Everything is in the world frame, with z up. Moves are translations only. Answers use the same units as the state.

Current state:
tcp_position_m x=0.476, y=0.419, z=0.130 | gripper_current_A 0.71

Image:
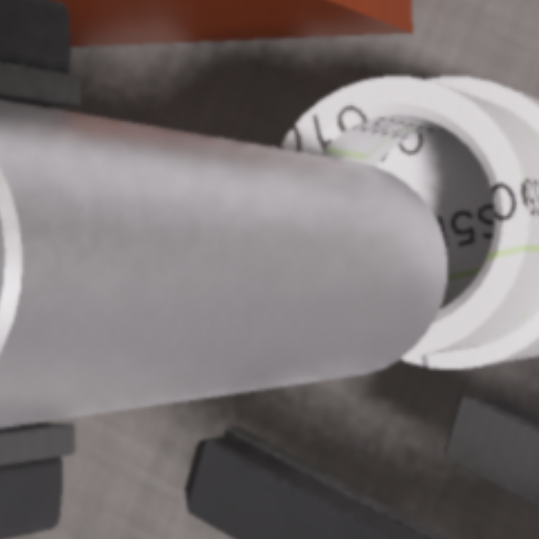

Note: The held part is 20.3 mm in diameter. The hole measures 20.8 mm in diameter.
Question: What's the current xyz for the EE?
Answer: x=0.476, y=0.419, z=0.130
